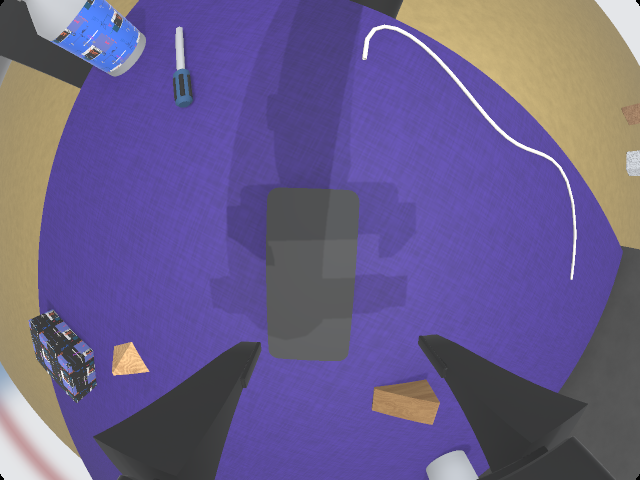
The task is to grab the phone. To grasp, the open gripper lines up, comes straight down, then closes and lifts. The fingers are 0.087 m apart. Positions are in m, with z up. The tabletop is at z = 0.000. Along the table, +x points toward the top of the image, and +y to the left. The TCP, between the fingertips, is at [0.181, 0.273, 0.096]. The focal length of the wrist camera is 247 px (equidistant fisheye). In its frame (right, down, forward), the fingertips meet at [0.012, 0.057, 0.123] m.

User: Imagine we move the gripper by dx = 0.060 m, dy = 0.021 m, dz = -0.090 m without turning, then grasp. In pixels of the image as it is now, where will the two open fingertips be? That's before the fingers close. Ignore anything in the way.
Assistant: [258, 225] and [360, 223]

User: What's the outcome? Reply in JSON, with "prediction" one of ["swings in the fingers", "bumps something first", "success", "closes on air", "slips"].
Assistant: {"prediction": "success"}

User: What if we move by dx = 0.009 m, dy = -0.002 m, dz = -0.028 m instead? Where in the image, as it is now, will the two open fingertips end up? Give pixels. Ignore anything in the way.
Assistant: [272, 311] and [406, 307]

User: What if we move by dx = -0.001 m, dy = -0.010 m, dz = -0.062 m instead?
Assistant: [292, 306] and [402, 301]

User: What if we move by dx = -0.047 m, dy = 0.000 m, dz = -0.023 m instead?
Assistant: [274, 384] and [396, 379]

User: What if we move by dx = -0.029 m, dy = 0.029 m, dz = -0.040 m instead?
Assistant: [239, 348] and [355, 349]
